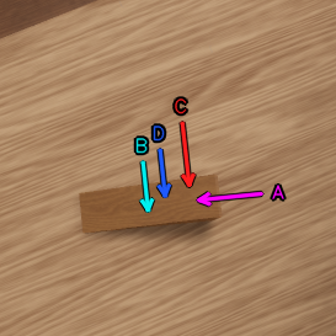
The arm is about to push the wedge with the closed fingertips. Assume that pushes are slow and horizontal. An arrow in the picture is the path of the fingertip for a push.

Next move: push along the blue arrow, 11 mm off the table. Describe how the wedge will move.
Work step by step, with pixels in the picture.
The push goes from (160, 150) to (165, 195).
In the picture, it goes mostly down.
The center of mass is at (165, 203).
The push's line passes through the center of mass.
Pushing down, through the center of mass, slides it with almost no turn.
Answer: It slides along with almost no turn.
